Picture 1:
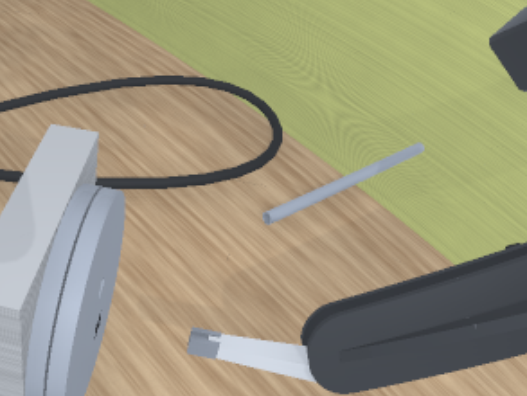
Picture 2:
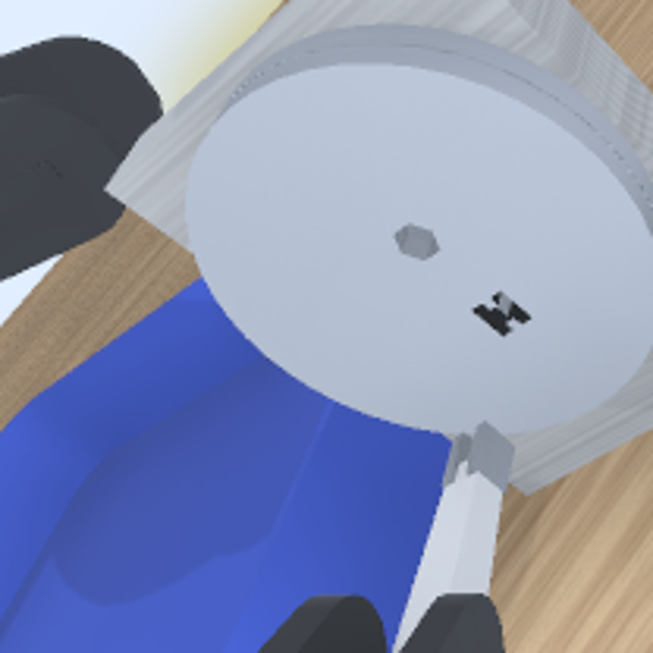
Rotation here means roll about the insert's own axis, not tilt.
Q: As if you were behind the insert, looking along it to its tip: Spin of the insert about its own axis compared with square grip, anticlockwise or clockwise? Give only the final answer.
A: anticlockwise
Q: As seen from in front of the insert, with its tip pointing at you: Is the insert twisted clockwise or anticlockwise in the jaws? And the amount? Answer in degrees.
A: clockwise, 30°
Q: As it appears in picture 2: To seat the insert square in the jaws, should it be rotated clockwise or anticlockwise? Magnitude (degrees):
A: clockwise, 30°
